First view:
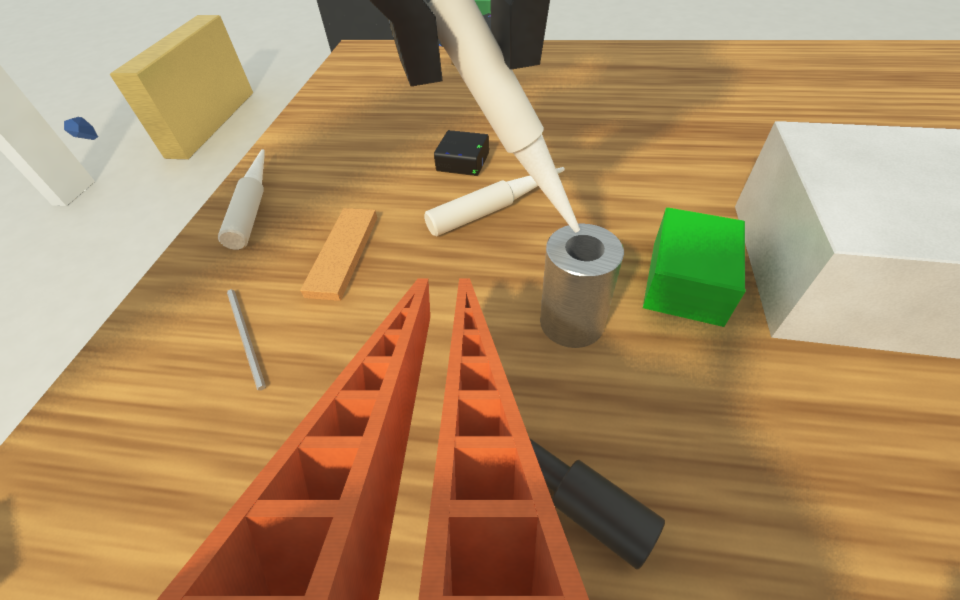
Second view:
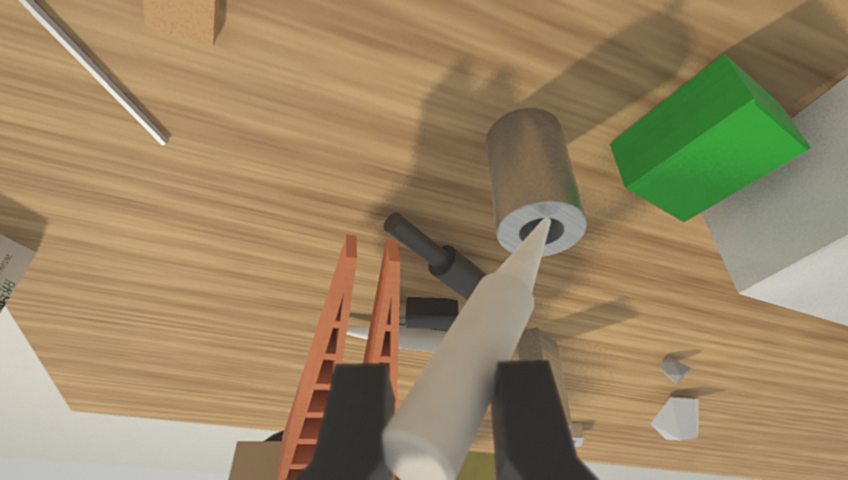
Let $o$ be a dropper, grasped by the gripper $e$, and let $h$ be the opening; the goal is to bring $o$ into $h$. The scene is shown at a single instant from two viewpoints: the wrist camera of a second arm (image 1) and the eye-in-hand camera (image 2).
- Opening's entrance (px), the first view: (584, 247)
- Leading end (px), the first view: (577, 230)
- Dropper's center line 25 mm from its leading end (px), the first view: (546, 176)
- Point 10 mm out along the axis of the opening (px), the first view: (588, 226)
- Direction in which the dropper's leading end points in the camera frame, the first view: [0.54, 0.68, 0.49]
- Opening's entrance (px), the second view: (541, 232)
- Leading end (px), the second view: (546, 220)
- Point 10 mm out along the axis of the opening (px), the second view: (546, 257)
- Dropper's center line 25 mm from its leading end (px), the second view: (523, 264)
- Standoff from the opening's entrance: 2 mm
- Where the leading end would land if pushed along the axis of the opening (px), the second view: (546, 216)
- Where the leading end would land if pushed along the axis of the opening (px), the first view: (576, 234)
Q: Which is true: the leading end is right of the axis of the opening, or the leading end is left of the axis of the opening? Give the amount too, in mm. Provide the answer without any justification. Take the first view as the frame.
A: 4 mm left
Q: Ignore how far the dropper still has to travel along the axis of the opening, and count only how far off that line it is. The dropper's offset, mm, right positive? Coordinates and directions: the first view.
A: -4 mm
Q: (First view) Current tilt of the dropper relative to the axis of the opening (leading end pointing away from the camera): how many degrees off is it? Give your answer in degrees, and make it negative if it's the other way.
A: -4
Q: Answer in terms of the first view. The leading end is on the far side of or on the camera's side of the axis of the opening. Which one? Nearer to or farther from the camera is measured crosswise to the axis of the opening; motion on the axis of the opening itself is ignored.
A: Far side
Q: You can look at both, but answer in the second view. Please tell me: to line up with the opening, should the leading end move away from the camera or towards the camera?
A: Away
